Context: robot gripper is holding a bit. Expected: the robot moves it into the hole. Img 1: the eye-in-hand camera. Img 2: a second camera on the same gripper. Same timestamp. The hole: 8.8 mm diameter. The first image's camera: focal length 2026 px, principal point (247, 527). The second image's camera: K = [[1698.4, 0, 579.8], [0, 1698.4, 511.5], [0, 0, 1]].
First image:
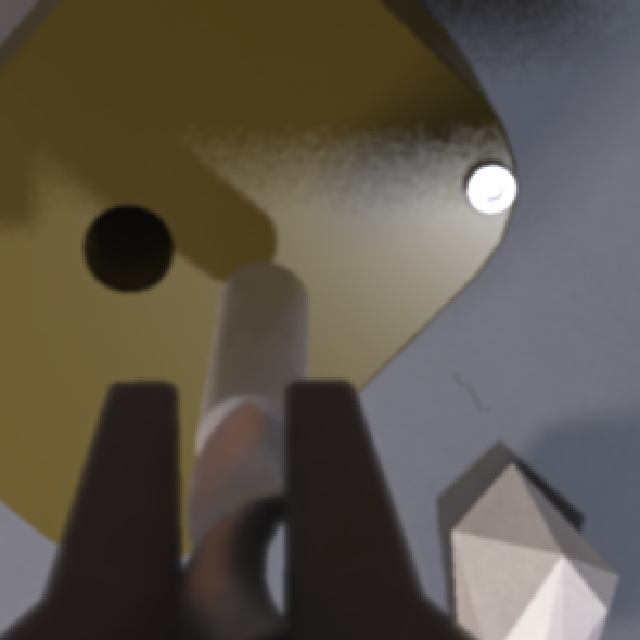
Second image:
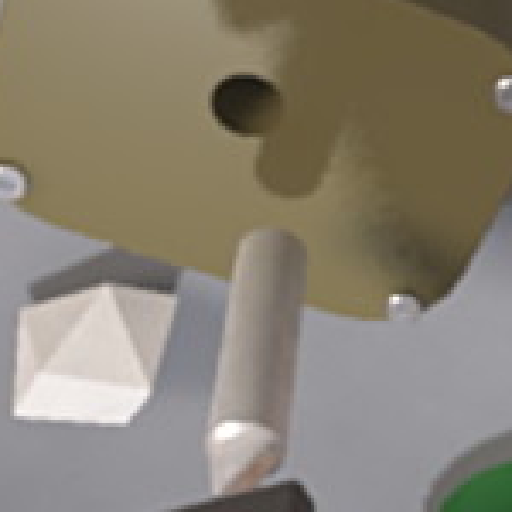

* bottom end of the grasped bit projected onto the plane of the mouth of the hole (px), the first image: (262, 265)
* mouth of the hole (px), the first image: (128, 249)
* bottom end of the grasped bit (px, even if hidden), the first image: (264, 302)
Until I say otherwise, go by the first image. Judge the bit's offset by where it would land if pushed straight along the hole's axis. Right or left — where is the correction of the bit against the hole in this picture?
Left
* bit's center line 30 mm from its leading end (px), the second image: (250, 420)
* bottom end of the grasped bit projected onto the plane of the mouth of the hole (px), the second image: (280, 193)
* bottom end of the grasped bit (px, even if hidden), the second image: (274, 252)
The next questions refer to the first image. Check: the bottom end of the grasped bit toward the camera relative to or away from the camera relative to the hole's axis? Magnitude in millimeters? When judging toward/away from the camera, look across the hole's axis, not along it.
away, 1 mm
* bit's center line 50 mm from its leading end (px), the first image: (242, 528)
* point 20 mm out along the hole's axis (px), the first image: (118, 316)
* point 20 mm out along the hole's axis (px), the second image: (233, 209)
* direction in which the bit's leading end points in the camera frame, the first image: [0.04, -0.41, 0.91]
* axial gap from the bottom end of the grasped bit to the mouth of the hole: 11 mm
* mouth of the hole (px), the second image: (247, 105)
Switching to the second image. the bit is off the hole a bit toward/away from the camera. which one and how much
away, 12 mm
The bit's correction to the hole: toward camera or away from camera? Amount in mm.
Toward camera, 12 mm.
